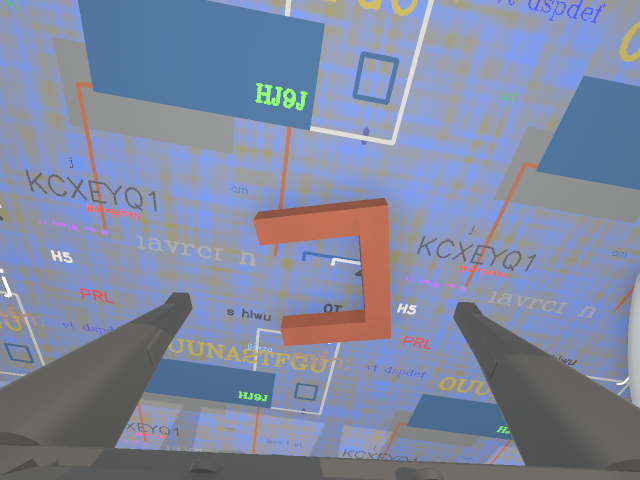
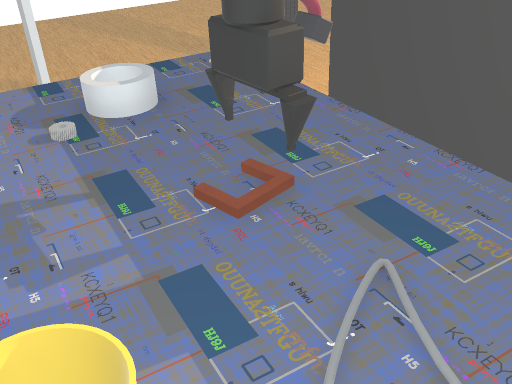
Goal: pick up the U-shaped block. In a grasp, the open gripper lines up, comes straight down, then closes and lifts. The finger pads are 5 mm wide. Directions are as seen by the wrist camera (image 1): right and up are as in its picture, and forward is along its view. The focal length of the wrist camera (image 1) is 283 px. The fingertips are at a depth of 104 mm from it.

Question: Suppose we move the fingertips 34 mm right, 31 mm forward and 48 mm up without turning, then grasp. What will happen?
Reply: The fingers miss it, and close on air.

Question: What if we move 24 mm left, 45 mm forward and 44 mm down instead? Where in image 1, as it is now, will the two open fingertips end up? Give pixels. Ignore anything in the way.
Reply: (185, 365) and (369, 372)

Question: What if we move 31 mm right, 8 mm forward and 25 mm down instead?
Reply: (277, 359) and (523, 368)

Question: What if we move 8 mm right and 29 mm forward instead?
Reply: (235, 287) and (442, 294)
